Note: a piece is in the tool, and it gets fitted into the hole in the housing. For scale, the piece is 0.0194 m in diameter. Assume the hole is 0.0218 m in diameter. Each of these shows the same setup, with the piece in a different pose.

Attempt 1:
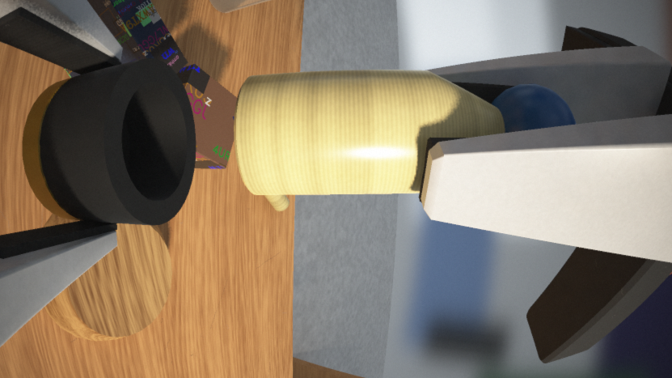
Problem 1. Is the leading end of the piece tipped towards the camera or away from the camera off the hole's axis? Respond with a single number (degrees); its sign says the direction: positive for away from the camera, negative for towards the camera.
0
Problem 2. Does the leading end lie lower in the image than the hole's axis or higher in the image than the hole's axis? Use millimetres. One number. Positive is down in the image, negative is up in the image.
0.0

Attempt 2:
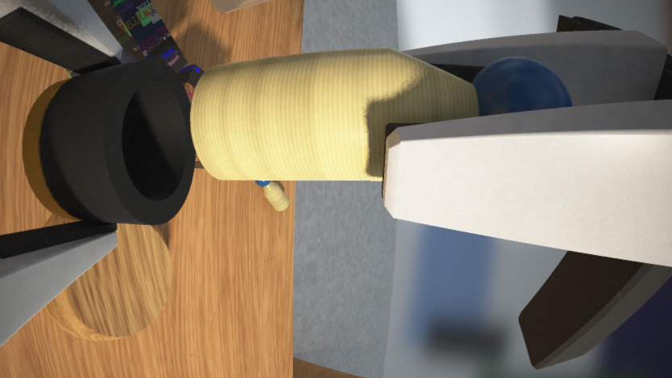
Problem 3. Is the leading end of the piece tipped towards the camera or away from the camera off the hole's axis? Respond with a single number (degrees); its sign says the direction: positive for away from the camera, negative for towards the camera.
9
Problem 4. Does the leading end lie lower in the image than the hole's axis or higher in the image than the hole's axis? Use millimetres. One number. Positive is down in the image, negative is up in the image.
-2.4

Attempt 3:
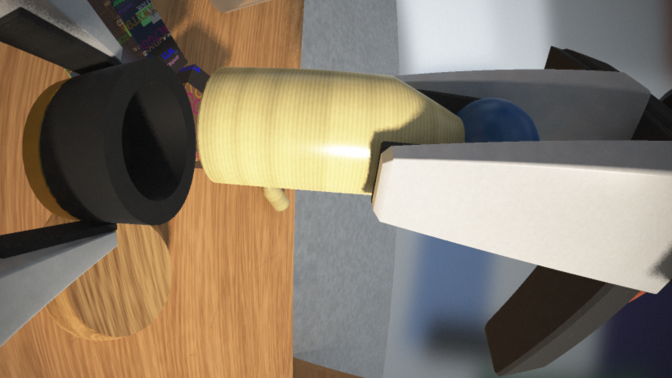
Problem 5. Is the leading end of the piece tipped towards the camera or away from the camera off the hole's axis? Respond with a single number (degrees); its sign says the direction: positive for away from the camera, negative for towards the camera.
-3
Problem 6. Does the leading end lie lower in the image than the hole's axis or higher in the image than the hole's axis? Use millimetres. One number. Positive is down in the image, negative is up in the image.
-2.1

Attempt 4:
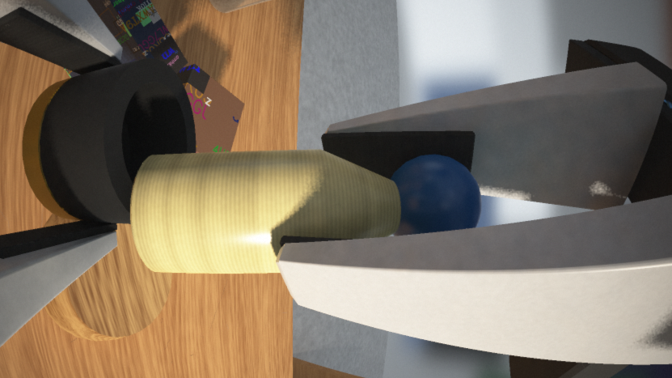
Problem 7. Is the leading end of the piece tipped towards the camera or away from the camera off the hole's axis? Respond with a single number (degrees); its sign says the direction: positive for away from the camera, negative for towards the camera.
-11
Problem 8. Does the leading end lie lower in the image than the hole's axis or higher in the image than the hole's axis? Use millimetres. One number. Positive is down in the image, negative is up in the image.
12.5

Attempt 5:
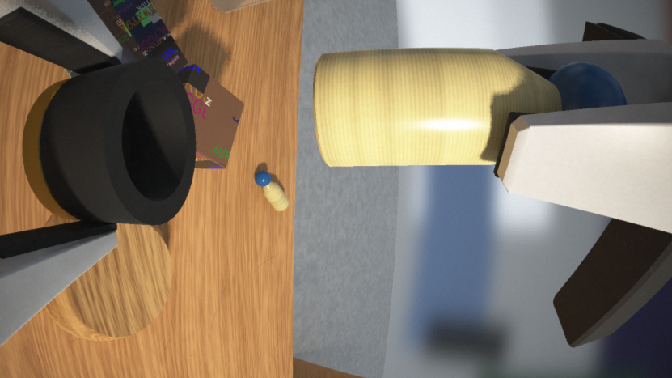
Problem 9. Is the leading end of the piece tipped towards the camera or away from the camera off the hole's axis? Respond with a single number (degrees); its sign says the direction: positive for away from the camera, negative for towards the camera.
8
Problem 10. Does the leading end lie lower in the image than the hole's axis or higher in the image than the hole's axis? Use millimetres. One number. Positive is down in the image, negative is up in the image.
-3.7

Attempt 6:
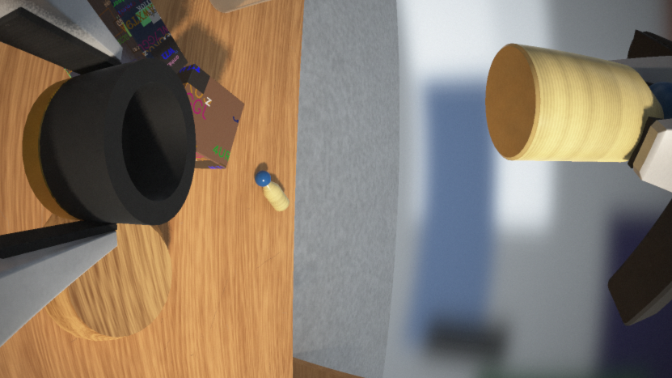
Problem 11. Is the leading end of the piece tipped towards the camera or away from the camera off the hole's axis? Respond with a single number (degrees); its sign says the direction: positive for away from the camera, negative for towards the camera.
0
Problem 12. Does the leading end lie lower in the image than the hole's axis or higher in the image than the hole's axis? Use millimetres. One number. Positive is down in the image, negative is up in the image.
-5.3

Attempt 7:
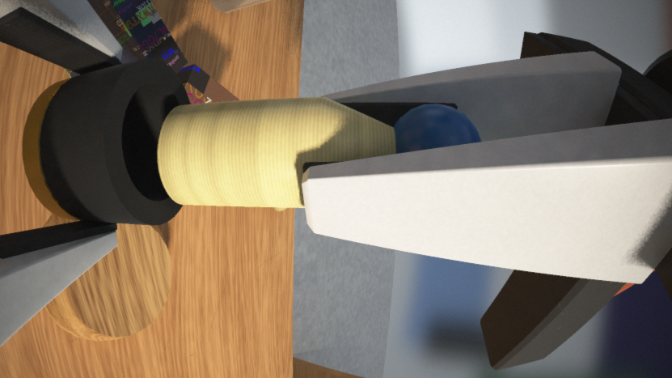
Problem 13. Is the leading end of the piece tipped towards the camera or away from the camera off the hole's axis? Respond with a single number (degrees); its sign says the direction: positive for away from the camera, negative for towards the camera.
1
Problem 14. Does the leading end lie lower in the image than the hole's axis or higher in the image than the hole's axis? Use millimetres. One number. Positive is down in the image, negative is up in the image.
2.9

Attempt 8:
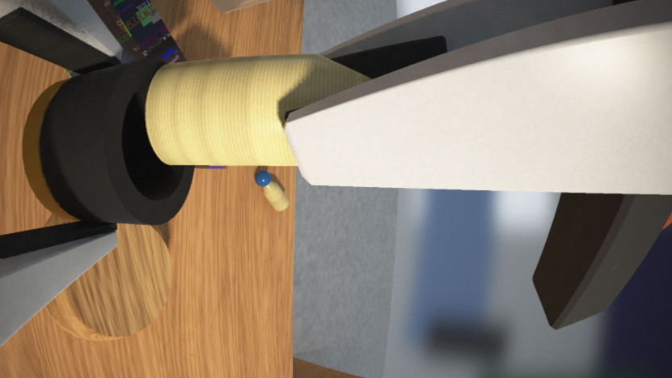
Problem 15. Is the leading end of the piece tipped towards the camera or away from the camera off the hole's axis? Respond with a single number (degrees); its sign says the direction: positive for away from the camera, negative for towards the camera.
-2
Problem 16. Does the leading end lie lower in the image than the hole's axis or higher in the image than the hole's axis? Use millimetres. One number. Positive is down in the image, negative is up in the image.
-4.8
